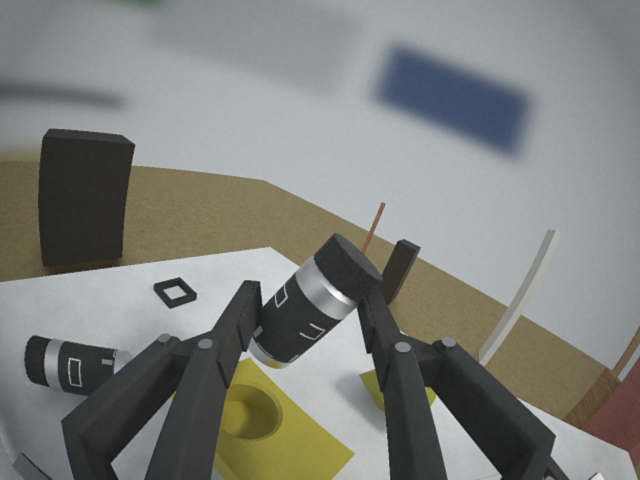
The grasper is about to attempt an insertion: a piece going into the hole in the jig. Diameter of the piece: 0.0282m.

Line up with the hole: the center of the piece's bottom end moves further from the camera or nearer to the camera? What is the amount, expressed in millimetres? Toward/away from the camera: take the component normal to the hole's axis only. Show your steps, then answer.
Lower end at (266, 345), hole at (246, 408)
Gap along the axis ≈ 30.6 mm
Pushed straight in, it lands at (253, 382)
Its miss has a component of 26.7 px further from the camera
Scale that way ≈ 1.45 px/mm
Offset = 26.7 / 1.45 = 18.4 mm
Final answer: nearer, 18.4 mm

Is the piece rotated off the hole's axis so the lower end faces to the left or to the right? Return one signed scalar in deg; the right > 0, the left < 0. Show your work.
Lower end at (266, 345)
50 mm back along its center line: (338, 276)
If it were straight, that would be at (297, 255)
The difference has a component of 46.5 px to the right
At about 2.52 px/mm, that's 46.5 / 2.52 = 18.5 mm
Its tail end leans asin(18.5 / 50) = 22° that way, so its lower end points to the left
Final answer: -22

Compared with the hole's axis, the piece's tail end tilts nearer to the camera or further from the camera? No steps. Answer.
further

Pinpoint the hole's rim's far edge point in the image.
(253, 384)

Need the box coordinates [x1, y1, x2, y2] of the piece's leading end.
[244, 325, 286, 367]

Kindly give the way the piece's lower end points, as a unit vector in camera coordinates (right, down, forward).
[-0.66, 0.71, 0.22]

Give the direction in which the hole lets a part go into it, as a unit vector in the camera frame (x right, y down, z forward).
[-0.34, 0.89, 0.29]
